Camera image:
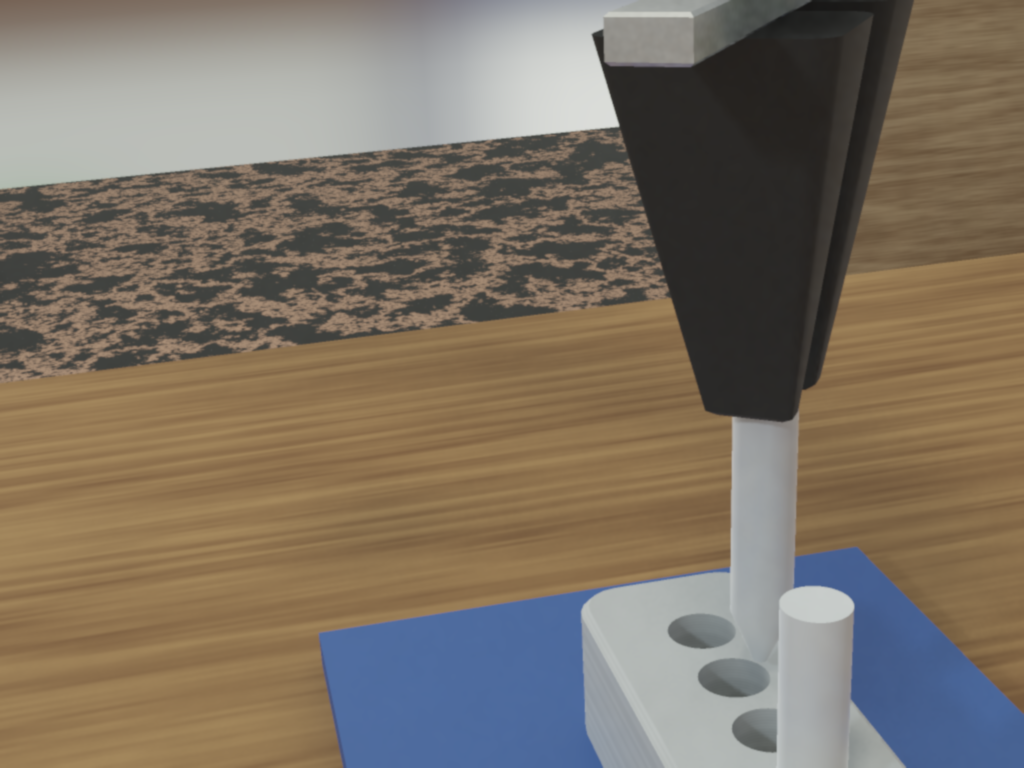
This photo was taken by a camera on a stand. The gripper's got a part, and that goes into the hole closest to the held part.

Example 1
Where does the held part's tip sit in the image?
(760, 658)

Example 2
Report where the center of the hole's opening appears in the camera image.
(733, 677)

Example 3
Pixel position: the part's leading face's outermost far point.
(760, 654)

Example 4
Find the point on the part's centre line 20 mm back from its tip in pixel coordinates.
(762, 552)

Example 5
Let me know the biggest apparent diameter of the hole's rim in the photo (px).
73 px

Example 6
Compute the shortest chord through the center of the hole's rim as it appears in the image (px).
39 px

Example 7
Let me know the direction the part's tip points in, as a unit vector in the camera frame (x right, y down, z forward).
[0.04, 0.93, 0.36]

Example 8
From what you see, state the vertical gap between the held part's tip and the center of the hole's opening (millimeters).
3 mm

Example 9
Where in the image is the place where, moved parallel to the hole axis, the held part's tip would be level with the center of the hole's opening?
(760, 671)

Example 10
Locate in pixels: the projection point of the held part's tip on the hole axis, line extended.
(734, 664)

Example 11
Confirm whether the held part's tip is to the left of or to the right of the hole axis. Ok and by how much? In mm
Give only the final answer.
right, 4 mm

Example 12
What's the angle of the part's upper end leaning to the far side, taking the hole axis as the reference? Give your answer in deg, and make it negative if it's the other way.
0

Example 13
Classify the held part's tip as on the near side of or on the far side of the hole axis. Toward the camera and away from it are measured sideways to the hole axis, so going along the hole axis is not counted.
far side
